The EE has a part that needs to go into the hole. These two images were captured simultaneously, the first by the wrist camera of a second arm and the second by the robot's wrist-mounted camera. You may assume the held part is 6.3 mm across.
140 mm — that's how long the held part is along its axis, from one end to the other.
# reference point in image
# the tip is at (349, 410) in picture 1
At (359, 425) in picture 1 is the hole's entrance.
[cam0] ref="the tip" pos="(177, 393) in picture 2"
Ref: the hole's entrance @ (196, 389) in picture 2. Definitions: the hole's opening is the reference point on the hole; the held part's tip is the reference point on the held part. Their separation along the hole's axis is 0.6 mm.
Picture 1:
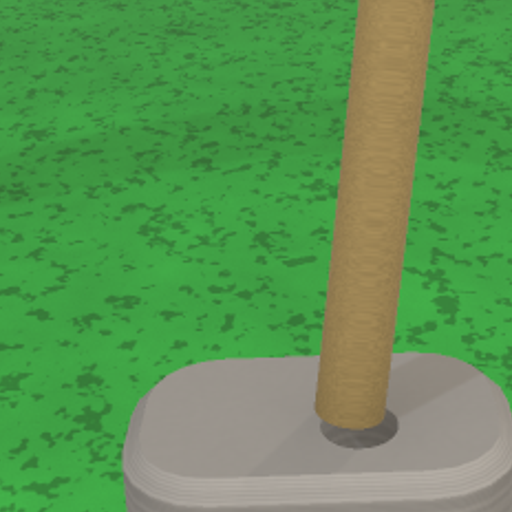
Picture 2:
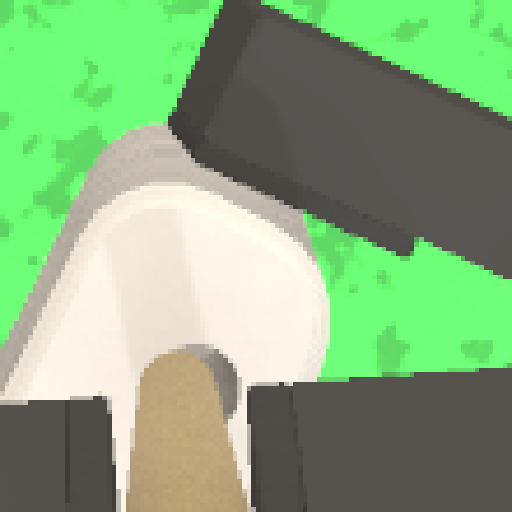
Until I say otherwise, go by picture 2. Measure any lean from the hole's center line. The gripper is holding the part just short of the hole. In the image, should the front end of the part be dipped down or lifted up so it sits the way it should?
up
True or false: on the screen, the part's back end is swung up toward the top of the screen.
True
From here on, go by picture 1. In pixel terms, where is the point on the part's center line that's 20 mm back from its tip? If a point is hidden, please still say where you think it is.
(373, 198)
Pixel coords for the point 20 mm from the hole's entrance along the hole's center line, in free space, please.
(352, 217)
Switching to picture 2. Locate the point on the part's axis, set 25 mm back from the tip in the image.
(179, 421)
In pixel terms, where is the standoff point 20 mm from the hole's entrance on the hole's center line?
(201, 457)
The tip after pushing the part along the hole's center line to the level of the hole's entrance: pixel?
(177, 390)
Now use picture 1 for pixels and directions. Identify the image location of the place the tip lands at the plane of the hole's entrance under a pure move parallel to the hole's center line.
(349, 417)
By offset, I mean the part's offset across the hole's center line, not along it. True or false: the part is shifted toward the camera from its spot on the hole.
False
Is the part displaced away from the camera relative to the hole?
Yes
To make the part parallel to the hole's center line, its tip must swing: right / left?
Right
